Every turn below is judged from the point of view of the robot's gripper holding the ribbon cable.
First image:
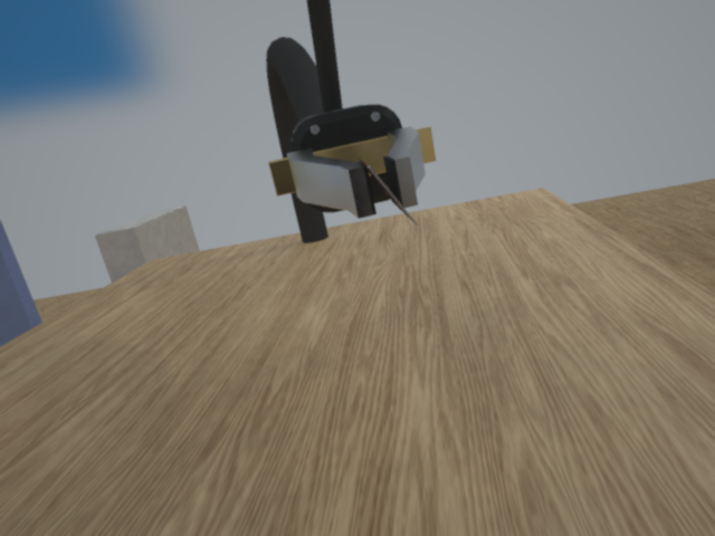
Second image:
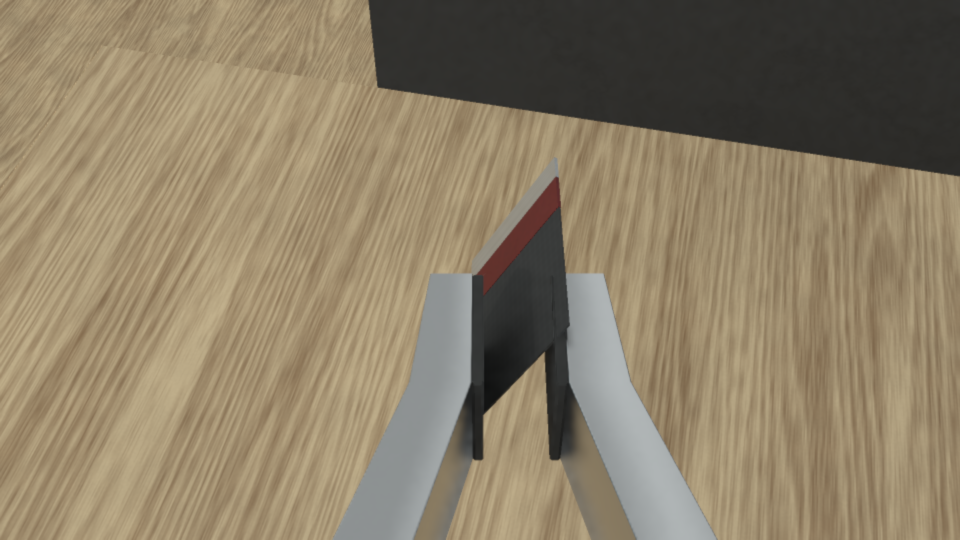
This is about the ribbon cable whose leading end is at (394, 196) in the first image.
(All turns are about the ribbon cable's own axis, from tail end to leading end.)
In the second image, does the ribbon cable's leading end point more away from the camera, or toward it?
away
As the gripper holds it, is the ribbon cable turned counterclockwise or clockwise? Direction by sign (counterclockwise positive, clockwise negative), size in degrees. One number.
-28
